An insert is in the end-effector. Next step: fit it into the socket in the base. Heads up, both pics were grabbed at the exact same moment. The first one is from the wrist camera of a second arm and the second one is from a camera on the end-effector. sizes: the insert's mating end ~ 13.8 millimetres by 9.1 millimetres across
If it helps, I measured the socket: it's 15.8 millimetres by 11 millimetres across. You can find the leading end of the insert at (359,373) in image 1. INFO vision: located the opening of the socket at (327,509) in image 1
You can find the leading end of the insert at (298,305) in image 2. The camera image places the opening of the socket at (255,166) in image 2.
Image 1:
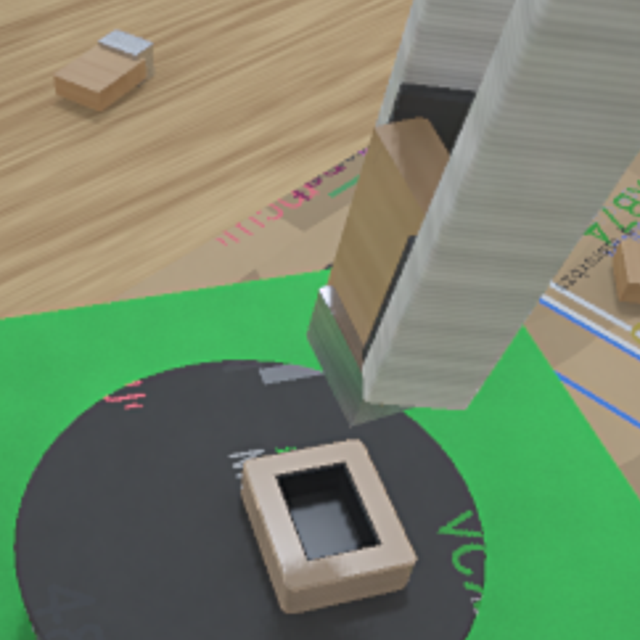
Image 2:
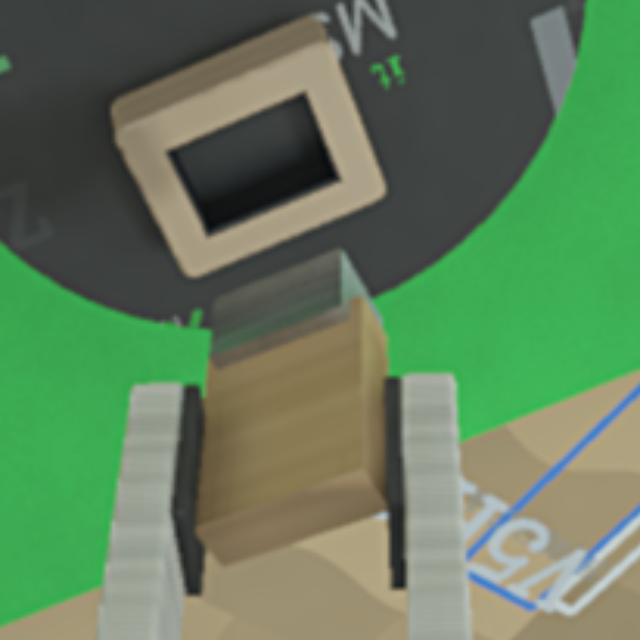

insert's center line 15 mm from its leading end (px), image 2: (294,407)

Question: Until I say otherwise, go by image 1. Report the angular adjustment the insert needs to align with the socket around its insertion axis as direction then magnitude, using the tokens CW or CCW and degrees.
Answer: CW 6.7

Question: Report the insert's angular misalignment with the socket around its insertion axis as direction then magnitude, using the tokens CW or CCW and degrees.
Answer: CCW 6.7
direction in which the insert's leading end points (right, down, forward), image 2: [0.01, -0.74, 0.68]
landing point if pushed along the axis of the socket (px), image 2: (257,169)
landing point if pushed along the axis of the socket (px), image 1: (329,508)

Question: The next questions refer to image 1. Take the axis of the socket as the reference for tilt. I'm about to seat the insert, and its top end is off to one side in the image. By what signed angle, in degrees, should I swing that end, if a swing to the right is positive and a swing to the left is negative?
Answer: -6.2°

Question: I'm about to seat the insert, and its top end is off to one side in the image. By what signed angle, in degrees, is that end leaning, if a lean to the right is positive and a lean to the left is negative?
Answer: 6.2°
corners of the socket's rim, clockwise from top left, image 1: (277,476), (343,463), (378,543), (309,558)
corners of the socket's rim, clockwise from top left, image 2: (170,153), (303,95), (337,179), (209,233)
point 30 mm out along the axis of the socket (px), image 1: (359,362)

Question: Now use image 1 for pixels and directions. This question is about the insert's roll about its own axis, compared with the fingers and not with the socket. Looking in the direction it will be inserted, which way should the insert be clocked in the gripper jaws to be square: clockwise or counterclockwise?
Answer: Clockwise

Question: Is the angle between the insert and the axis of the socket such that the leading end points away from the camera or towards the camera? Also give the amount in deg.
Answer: 10.1° away
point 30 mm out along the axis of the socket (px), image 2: (300,314)
